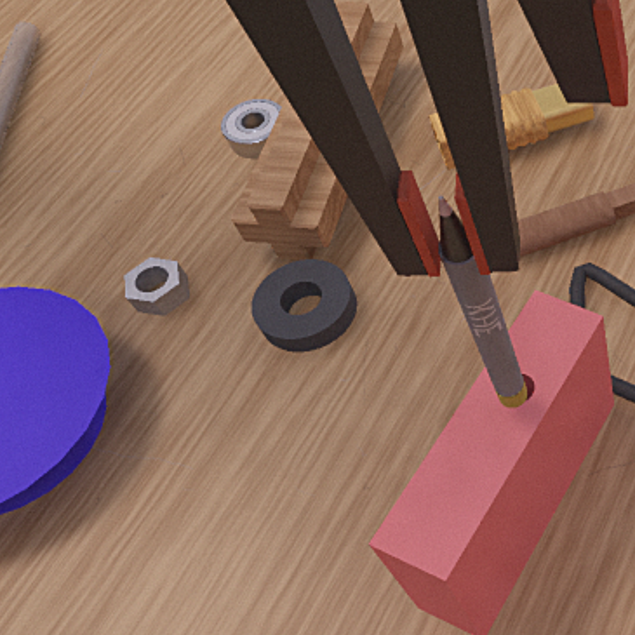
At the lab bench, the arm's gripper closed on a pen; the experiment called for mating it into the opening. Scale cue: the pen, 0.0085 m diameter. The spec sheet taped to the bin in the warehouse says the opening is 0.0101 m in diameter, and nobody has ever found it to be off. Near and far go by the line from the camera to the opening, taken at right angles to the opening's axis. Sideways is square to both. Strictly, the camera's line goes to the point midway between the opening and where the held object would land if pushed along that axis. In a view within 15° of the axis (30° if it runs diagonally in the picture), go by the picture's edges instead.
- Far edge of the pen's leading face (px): [510, 385]
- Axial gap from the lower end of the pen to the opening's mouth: 0.0053 m
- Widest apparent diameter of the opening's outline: 34 px
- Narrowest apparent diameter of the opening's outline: 29 px
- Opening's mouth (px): [518, 388]
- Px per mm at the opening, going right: 3.4
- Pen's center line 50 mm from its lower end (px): [488, 328]
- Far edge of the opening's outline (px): [513, 374]
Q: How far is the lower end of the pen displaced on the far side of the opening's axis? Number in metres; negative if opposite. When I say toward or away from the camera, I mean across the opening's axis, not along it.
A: -0.0049
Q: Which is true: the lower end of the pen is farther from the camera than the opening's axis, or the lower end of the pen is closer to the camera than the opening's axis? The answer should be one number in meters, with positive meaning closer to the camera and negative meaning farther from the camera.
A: +0.0049
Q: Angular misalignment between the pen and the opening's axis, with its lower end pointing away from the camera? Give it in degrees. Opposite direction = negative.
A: +10
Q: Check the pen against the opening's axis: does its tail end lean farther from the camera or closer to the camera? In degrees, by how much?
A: Closer, 10 deg
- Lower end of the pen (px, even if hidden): [513, 395]
